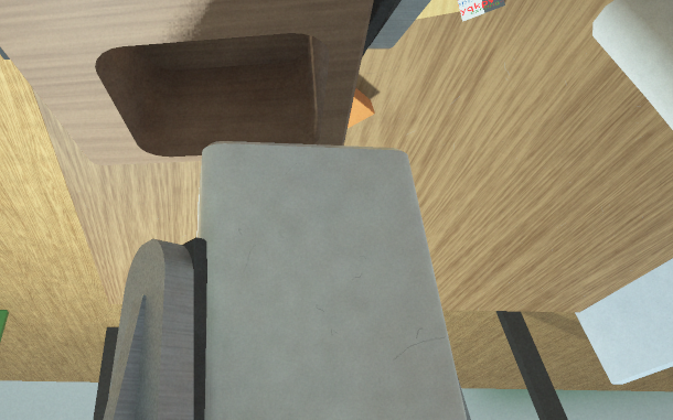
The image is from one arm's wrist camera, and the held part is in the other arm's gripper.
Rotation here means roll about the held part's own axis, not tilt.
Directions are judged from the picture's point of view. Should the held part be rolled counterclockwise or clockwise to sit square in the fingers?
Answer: Clockwise
